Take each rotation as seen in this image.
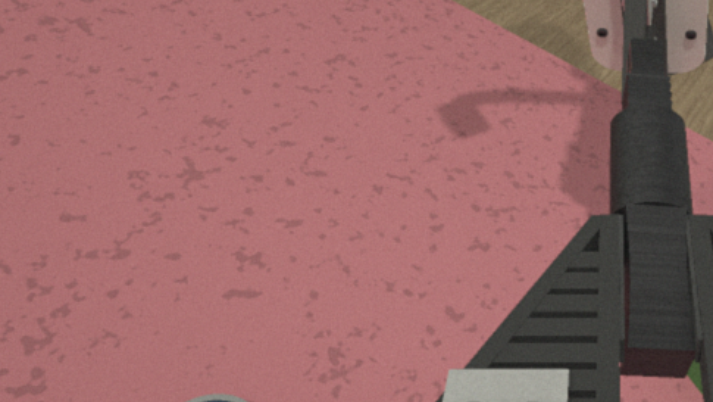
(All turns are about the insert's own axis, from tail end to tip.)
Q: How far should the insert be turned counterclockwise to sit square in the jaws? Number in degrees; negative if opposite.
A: 7
